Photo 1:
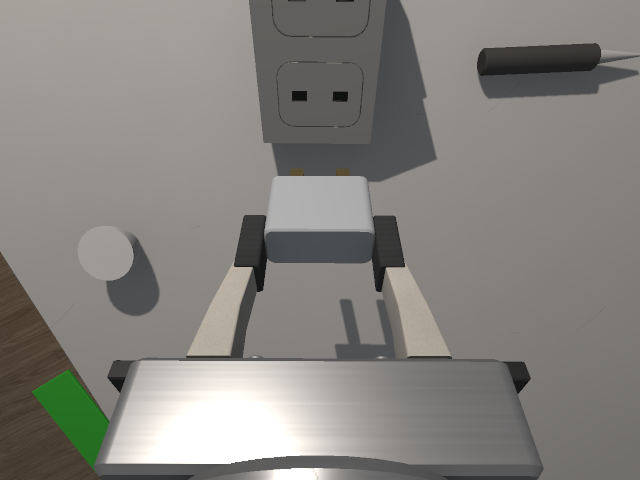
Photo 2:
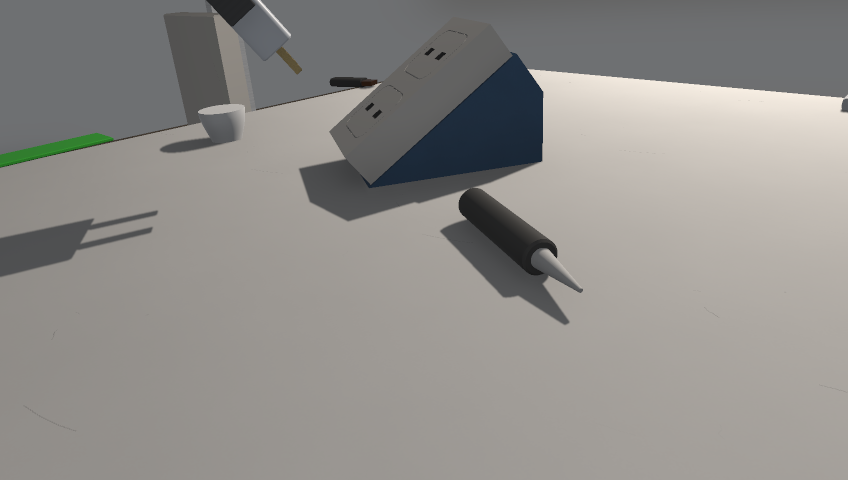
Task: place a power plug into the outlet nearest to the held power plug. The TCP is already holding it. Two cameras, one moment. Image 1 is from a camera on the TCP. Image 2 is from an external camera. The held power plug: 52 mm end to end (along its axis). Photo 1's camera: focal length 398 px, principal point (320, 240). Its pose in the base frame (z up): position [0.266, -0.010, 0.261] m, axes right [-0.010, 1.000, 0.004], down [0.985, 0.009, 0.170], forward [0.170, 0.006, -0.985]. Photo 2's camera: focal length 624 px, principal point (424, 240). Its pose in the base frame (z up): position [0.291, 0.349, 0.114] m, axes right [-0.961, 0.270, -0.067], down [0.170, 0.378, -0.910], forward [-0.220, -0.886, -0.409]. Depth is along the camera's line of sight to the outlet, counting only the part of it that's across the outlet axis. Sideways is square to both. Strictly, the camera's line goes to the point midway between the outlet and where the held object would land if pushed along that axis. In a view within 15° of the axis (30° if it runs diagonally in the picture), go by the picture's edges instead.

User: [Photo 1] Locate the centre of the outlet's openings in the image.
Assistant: (319, 96)

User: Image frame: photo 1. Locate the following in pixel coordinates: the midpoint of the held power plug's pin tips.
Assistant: (319, 171)

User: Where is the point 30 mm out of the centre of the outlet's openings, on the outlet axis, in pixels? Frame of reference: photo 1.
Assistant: (319, 124)

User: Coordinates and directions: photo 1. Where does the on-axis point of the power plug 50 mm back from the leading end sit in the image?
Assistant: (319, 245)

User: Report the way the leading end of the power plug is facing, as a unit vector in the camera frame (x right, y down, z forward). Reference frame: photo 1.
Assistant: [0.00, -0.71, 0.70]

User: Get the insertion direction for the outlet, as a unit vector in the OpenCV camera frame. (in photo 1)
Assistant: [0.00, -0.71, 0.70]

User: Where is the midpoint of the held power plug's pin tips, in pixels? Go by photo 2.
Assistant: (297, 69)

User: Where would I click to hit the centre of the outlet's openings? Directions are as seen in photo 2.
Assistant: (373, 110)

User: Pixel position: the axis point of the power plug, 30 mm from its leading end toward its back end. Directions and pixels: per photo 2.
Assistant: (257, 25)

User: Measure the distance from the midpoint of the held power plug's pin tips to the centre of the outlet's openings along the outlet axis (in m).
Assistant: 0.046 m

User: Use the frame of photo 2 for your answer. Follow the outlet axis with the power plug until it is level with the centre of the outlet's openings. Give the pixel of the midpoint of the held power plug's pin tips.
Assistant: (352, 129)

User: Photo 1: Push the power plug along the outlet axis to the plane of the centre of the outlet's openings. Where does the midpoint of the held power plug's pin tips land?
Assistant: (320, 123)

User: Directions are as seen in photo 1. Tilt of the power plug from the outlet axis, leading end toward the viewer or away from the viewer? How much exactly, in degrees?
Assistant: 0°

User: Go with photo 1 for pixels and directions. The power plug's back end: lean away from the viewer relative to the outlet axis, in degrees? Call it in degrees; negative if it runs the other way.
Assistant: 0

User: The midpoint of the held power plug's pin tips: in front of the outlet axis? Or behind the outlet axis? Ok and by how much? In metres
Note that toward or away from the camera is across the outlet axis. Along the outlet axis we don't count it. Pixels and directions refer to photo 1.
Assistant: Behind, 0.016 m

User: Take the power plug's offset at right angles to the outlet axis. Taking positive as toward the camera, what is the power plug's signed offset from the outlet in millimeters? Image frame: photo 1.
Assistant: -16 mm

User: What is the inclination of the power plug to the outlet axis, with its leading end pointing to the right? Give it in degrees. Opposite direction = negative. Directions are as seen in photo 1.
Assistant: 0
